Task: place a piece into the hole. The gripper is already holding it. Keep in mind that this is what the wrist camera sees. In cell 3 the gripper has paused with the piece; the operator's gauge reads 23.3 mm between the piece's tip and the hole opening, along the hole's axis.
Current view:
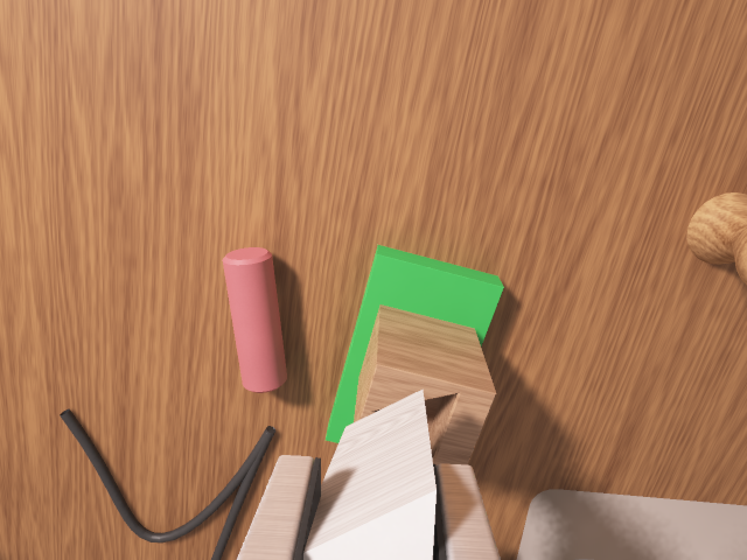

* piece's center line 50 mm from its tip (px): (389, 501)
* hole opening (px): (421, 423)
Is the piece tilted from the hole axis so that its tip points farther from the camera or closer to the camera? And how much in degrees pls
farther, 20.7°
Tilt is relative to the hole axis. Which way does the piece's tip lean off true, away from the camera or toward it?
Away
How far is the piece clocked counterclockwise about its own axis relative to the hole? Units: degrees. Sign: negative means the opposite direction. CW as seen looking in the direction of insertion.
+12.5
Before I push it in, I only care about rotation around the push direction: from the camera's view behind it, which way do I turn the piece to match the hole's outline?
Clockwise
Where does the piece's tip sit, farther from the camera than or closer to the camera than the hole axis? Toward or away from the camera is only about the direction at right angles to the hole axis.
closer
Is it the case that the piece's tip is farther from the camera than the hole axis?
no
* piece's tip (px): (395, 430)
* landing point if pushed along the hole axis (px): (395, 388)
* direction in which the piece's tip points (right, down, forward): [0.07, 0.00, 1.00]
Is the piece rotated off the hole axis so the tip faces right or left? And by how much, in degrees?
right, 0.6°
